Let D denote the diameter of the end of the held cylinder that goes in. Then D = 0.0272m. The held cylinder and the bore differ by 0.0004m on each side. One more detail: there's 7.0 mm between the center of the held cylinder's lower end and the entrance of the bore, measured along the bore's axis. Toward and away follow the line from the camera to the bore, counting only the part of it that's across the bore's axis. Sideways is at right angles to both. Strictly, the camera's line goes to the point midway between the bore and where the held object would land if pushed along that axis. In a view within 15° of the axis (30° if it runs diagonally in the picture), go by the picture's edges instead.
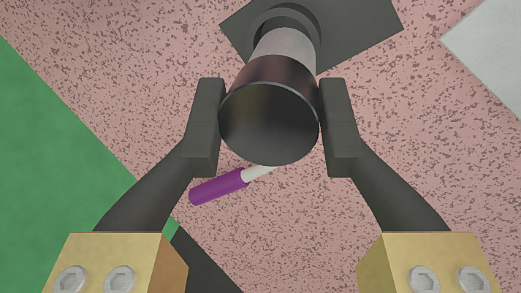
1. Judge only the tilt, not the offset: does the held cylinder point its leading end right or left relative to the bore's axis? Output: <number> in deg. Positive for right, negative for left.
-5.0
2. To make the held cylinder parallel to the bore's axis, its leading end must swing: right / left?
right
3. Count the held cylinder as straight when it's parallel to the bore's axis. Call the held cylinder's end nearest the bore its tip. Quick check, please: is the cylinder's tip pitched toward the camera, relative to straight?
Yes
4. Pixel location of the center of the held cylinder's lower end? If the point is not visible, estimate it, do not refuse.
(285, 57)
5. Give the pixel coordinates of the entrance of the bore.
(282, 46)
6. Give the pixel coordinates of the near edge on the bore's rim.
(296, 20)
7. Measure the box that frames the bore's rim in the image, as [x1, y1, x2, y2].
[253, 16, 311, 74]
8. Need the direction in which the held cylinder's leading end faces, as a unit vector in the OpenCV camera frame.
[0.13, -0.51, 0.85]
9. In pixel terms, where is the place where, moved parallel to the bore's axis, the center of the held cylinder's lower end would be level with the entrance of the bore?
(287, 53)
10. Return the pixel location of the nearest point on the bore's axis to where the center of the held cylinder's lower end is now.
(279, 50)
